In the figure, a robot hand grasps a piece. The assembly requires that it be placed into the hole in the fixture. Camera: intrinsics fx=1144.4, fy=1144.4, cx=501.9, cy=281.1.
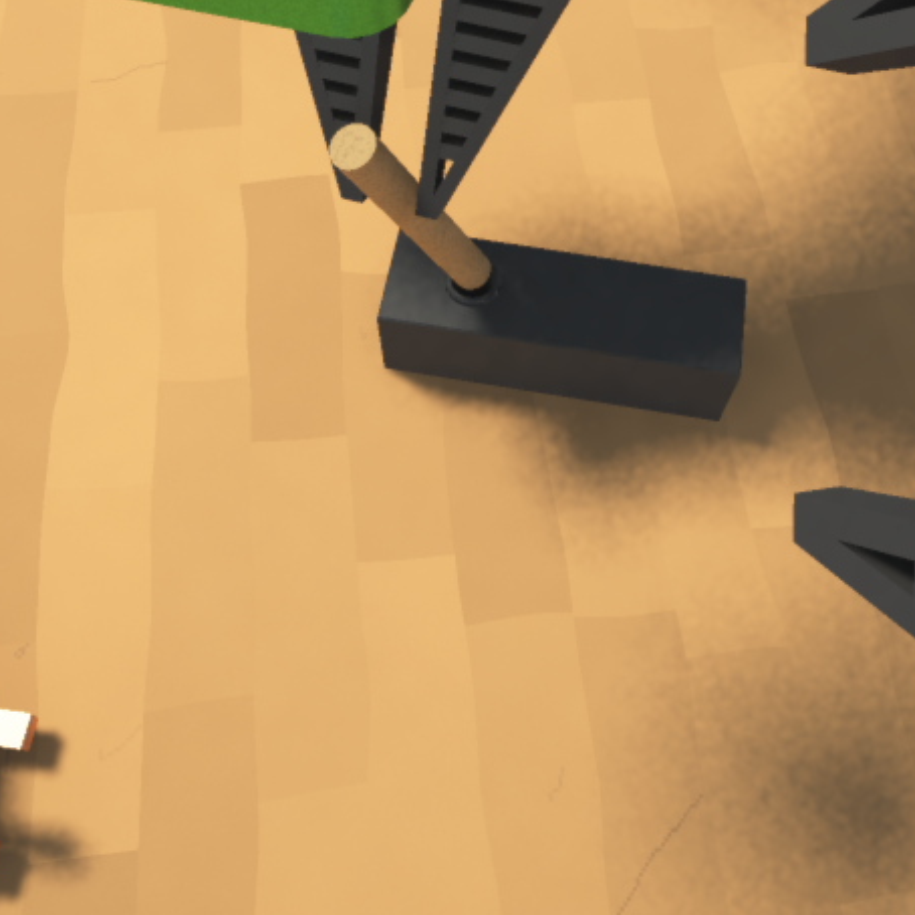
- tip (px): (472, 270)
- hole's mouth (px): (472, 278)
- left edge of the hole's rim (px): (450, 278)
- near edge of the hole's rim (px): (472, 297)
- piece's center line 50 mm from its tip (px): (383, 178)
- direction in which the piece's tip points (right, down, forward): [0.29, 0.31, 0.90]
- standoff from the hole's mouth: 3.2 mm
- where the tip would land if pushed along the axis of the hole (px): (472, 277)
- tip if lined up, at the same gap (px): (472, 270)
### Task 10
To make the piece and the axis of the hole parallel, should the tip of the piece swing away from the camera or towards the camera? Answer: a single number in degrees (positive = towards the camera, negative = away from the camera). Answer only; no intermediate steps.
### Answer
10
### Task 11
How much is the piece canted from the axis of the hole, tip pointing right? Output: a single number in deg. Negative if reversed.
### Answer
18
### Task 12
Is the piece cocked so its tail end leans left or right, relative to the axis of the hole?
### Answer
left
